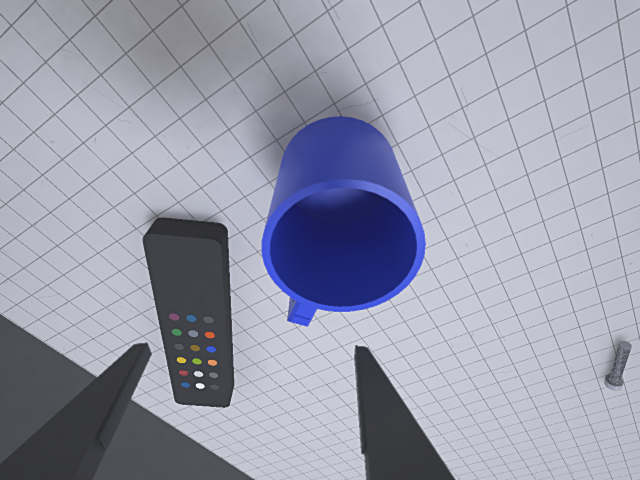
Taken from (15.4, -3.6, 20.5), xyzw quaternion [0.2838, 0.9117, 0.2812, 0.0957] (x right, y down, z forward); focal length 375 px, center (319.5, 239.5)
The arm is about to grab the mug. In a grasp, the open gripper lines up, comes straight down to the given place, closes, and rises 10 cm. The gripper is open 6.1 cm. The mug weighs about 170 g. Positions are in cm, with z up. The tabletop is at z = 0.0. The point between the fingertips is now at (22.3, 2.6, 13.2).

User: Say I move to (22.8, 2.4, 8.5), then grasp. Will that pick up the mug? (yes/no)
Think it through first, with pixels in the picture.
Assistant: Open fingertips: (182, 257) and (333, 259)
Their height above the table: 8.5 cm
Way in: clear.
Between the pads: nothing. They close 0.6 cm short of it.
Answer: no

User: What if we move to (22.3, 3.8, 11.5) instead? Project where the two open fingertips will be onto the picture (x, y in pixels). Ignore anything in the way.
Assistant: (196, 329) and (370, 331)

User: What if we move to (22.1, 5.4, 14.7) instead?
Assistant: (207, 436) and (412, 440)

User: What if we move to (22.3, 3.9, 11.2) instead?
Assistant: (200, 324) and (370, 326)

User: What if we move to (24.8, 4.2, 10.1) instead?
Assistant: (167, 332) and (316, 334)
